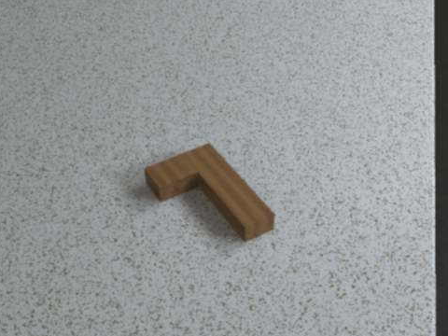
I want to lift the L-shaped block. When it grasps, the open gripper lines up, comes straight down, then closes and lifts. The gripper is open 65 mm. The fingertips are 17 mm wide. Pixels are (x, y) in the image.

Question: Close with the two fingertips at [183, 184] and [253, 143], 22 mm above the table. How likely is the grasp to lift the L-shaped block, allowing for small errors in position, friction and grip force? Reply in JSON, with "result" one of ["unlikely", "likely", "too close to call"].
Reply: {"result": "unlikely"}
